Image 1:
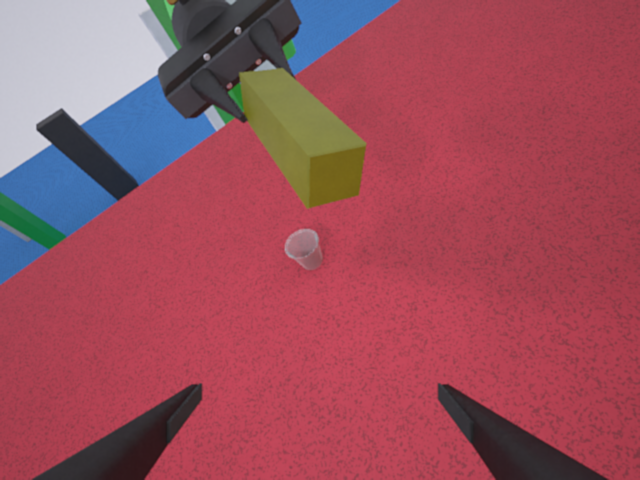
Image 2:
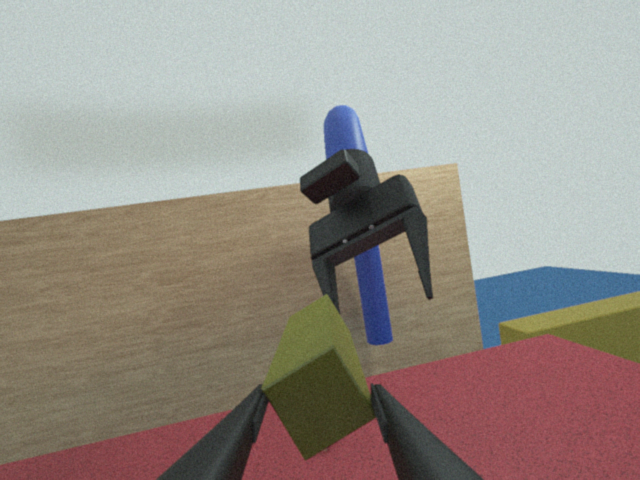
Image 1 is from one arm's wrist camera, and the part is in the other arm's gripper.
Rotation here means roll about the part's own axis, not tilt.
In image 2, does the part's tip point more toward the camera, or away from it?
Away

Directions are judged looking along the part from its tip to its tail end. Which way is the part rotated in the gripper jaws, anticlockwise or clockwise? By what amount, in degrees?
31° clockwise
